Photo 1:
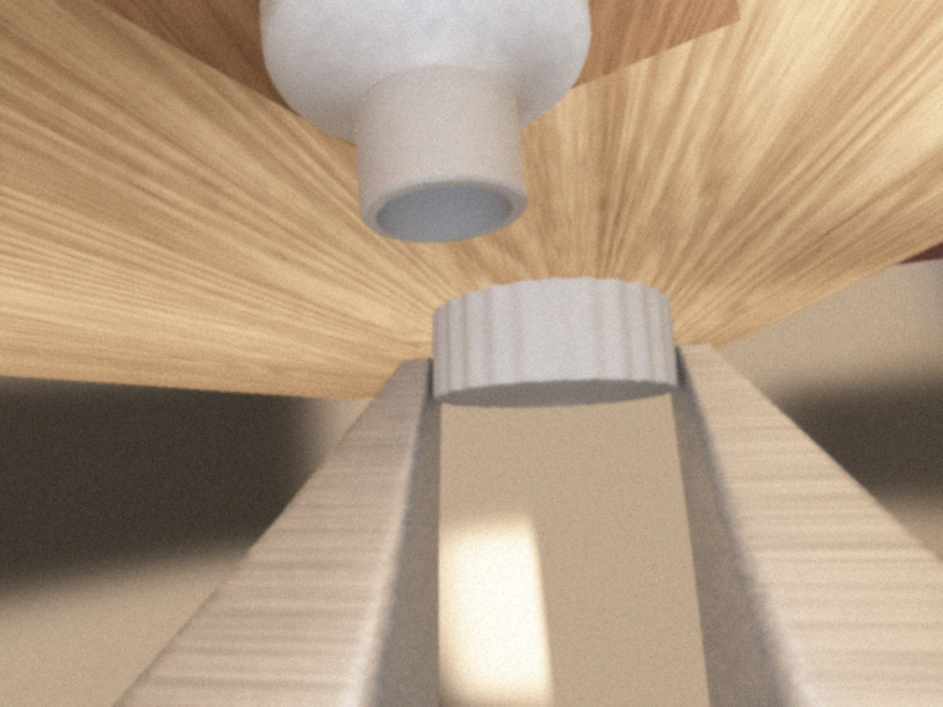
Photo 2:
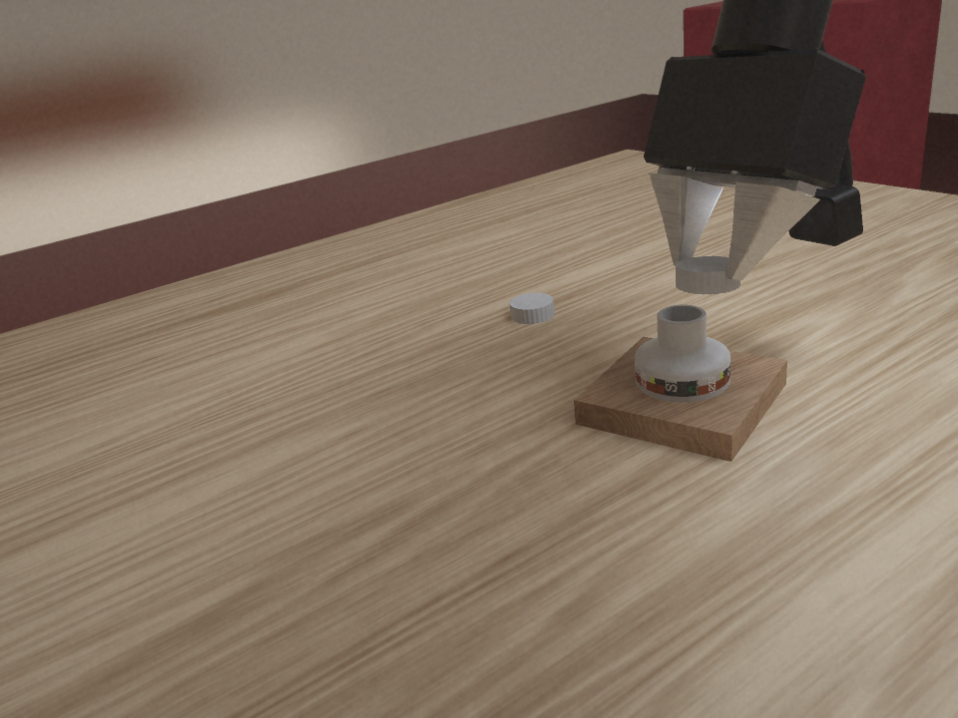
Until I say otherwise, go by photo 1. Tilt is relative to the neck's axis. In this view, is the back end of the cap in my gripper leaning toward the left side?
Yes
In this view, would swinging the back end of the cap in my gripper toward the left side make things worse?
Yes
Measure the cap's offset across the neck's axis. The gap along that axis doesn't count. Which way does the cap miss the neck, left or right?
right
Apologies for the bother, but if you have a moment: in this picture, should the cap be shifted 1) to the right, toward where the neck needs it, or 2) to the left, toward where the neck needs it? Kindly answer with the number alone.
2
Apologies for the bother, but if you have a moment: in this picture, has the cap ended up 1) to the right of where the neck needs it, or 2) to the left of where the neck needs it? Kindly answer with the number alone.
1
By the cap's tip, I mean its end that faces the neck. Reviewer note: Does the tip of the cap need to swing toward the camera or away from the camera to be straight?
The tip needs to swing 4° toward the camera.
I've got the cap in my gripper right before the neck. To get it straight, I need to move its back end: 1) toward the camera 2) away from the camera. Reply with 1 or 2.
2
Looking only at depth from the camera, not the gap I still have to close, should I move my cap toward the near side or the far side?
Toward the far side.
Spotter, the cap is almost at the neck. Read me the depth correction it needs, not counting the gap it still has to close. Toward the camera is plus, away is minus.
-7 mm
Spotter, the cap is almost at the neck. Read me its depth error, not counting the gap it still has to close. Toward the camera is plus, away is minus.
+7 mm
